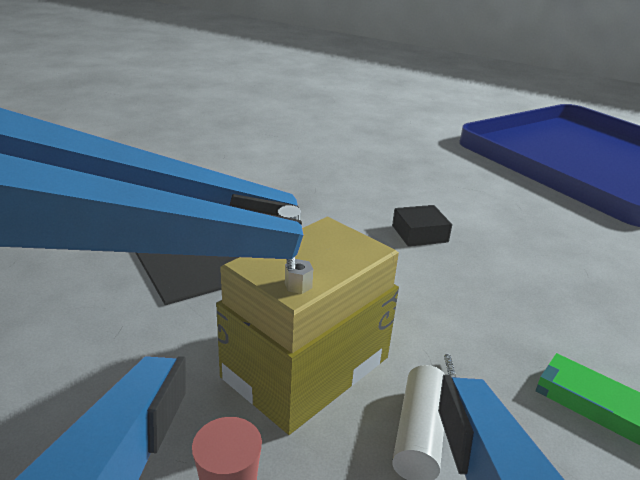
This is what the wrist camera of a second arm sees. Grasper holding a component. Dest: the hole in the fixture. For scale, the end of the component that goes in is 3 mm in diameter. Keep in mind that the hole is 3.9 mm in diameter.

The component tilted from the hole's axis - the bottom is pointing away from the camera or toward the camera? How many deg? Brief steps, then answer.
If it were straight, the component would be seen about 56° from end-on
It's seen about 52° from end-on
Its rear end leans 56 - 52 = 4° toward the camera, so its bottom points away from the camera
=> 4° away
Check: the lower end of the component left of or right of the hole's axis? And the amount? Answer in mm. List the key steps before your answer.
Bottom at (290, 267), hole at (299, 266)
Gap along the axis ≈ 0.3 mm
Pushed straight in, it lands at (290, 268)
Its miss has a component of 8.3 px left
Scale that way ≈ 2.99 px/mm
Offset = 8.3 / 2.99 = 2.8 mm
=> 2.8 mm left
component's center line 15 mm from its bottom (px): (289, 230)
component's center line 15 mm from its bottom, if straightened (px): (292, 228)
